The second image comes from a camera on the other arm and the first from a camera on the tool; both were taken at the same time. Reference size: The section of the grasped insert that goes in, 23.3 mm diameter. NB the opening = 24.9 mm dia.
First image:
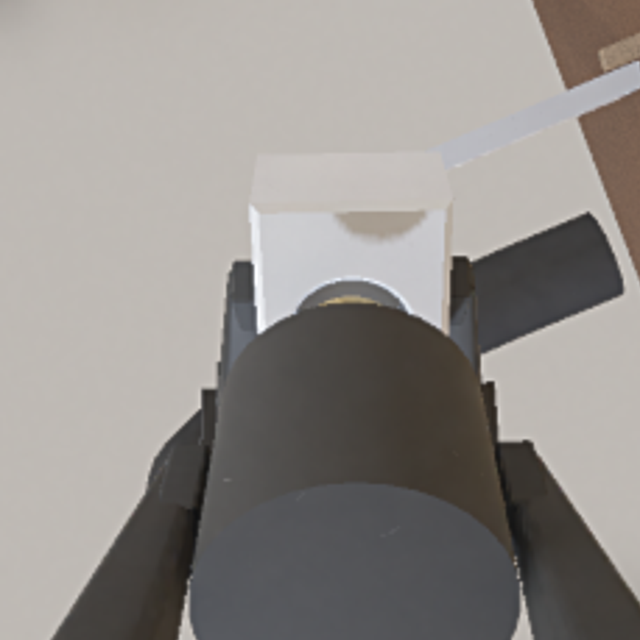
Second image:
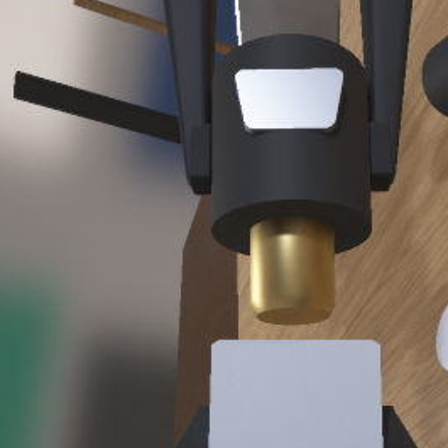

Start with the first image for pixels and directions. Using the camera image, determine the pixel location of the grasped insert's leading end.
(351, 342)
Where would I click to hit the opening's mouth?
(351, 337)
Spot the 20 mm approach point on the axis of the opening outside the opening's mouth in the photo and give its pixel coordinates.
(354, 390)
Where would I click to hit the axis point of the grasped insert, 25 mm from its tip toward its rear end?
(352, 419)
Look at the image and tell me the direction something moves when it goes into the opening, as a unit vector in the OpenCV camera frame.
[-0.03, -0.51, 0.86]
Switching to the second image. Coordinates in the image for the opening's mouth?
(294, 355)
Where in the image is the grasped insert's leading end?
(293, 316)
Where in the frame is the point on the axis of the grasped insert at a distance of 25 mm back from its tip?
(291, 229)
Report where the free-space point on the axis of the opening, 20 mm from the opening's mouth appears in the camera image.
(294, 281)
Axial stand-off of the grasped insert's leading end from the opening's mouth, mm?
11.9 mm
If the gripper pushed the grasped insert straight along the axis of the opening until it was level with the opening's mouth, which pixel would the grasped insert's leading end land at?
(293, 359)
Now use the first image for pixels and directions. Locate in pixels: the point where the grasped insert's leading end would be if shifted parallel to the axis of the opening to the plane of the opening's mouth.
(349, 312)
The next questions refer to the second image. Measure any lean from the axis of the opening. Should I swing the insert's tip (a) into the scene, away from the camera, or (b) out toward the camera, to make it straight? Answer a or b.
b
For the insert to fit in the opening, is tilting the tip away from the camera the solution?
No
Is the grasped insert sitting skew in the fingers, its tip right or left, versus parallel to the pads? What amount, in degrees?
0°
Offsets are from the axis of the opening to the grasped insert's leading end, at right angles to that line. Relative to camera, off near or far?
Far
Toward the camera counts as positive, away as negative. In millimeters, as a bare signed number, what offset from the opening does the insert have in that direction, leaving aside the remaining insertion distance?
-5.5
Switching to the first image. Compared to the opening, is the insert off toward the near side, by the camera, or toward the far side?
Toward the near side, 5.6 mm.
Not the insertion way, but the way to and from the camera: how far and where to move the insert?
5.6 mm farther from the camera
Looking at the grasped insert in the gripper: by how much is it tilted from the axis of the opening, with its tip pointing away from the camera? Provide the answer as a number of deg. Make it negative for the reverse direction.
-2
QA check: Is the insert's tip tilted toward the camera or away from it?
The tip is tilted 2° toward the camera.
